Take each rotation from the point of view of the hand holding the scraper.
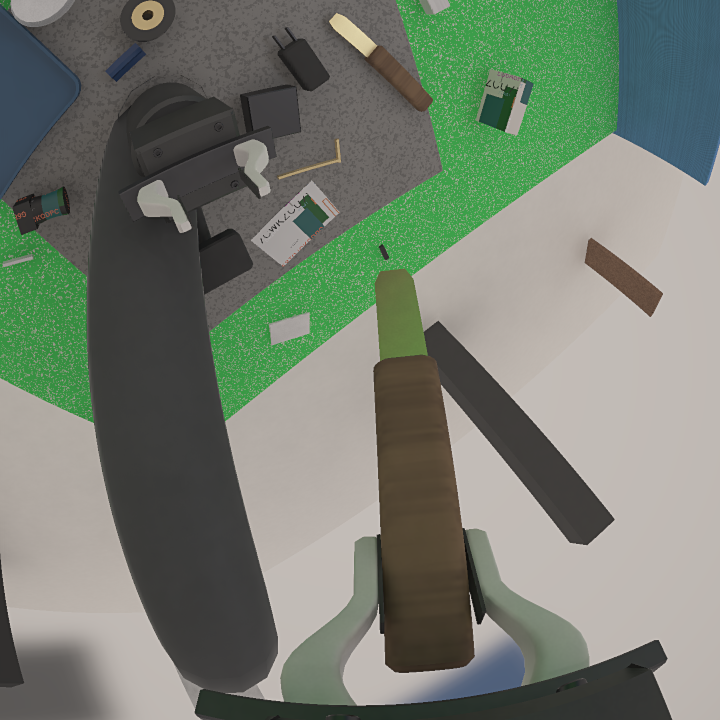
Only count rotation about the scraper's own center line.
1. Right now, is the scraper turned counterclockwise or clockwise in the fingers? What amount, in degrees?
6 deg counterclockwise
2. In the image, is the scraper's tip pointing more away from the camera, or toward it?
away
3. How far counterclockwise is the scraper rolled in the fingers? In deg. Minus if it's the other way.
6
